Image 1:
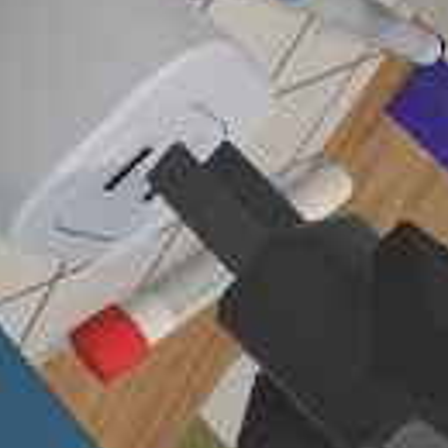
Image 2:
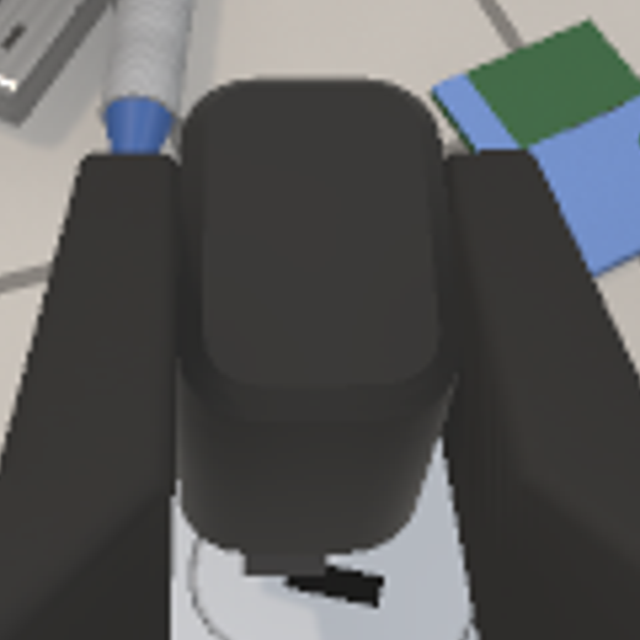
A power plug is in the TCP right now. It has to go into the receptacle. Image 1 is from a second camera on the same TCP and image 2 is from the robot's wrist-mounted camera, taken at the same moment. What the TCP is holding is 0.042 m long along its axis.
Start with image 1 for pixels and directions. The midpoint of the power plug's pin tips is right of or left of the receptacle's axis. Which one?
right

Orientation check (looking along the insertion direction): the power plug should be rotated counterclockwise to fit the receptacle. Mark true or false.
False

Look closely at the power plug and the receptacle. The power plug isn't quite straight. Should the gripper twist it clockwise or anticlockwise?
clockwise

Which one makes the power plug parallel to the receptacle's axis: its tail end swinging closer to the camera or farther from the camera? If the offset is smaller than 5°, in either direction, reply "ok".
ok

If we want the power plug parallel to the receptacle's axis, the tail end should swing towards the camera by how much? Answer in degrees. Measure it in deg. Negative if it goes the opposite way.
-1

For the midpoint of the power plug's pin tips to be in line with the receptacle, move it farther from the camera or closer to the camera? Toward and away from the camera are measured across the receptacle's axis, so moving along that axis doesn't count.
farther
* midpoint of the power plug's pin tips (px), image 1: (187, 157)
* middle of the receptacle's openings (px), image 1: (146, 175)
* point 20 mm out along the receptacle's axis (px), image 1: (251, 290)
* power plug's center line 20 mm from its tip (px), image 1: (295, 271)
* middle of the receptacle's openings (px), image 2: (352, 513)
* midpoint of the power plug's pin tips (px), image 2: (282, 497)
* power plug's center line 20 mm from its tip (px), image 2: (296, 391)
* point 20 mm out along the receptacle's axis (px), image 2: (376, 409)
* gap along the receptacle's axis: 2.3 mm
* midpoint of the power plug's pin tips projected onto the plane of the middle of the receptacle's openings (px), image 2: (281, 507)
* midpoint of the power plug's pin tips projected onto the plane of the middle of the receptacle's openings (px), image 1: (175, 144)

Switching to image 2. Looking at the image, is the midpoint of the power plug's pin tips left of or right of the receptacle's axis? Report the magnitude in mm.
5.8 mm left
